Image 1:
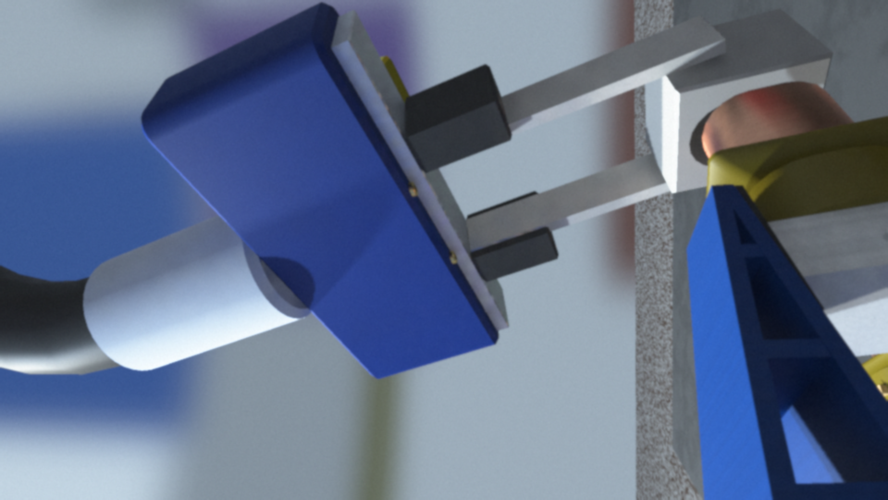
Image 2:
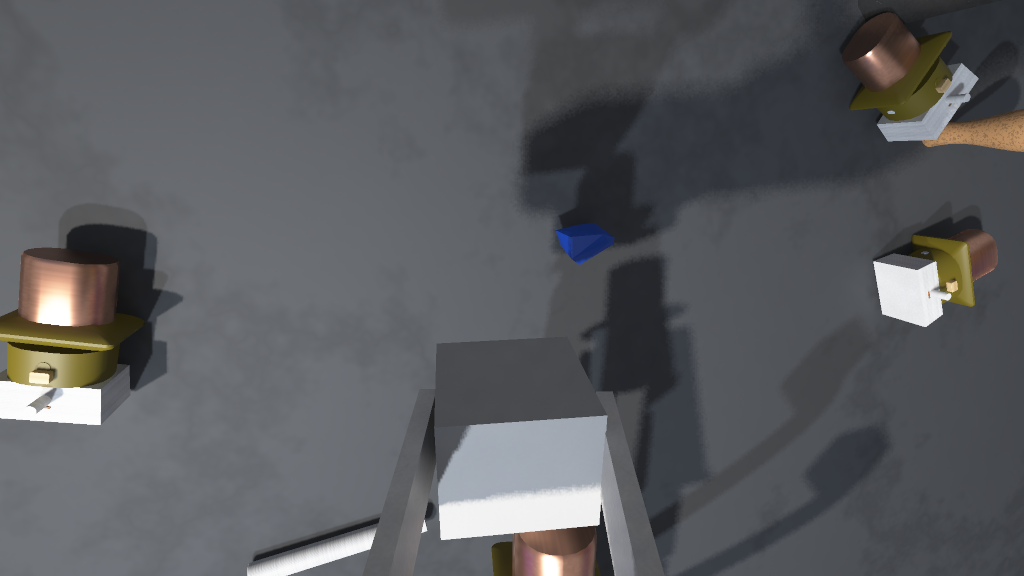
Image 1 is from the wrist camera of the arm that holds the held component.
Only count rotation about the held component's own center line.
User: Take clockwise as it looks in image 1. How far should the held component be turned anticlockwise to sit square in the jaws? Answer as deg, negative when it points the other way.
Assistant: -14.9
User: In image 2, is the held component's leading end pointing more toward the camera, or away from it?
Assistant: toward
